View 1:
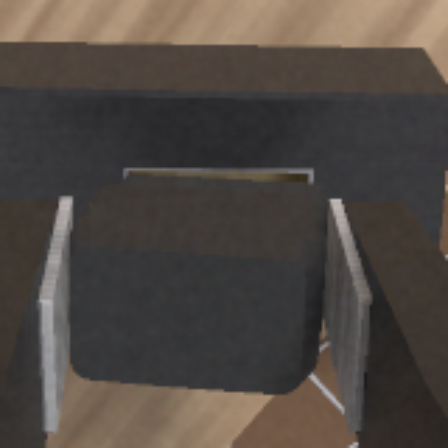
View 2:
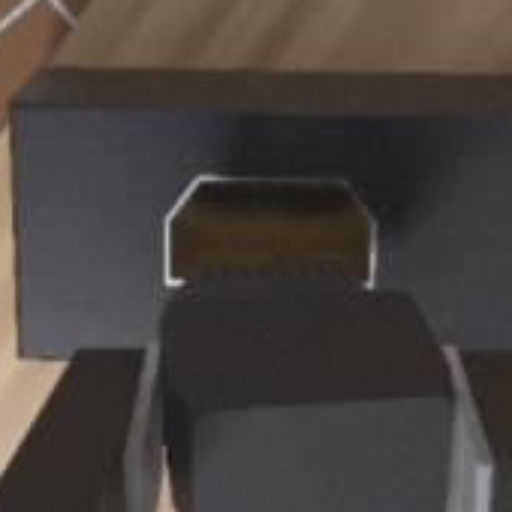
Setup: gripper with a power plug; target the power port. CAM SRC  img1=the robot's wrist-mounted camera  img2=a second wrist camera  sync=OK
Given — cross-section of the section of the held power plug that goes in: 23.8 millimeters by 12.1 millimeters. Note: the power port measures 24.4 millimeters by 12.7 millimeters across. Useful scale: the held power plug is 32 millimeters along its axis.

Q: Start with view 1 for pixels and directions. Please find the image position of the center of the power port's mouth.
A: (217, 215)
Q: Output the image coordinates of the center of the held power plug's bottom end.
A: (222, 224)
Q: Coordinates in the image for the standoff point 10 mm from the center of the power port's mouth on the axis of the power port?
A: (220, 246)
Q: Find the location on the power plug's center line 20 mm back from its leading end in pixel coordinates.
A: (201, 280)
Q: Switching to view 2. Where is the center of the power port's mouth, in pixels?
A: (270, 232)
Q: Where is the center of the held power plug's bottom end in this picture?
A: (269, 310)
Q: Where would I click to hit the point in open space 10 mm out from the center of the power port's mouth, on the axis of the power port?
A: (270, 259)
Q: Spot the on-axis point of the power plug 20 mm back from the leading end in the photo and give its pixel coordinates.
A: (300, 403)
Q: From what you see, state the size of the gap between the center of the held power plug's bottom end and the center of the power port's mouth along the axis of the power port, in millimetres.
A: 13.6
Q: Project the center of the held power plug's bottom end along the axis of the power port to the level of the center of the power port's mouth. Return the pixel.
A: (269, 269)
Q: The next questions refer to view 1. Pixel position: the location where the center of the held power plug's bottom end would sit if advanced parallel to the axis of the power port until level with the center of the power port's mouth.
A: (219, 182)
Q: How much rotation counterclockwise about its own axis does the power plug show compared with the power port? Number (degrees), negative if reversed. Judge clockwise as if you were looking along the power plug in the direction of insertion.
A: 1
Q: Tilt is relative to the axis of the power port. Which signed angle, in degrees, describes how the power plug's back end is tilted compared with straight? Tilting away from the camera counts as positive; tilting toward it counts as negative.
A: -7°
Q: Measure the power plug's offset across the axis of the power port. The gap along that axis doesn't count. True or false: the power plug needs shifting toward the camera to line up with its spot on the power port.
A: False
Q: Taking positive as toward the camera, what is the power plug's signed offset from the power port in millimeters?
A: +4.7 mm
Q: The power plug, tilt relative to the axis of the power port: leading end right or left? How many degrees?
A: 8° right
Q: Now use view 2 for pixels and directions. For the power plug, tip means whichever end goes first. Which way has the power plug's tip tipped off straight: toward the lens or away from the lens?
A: Toward the lens, by 6°.
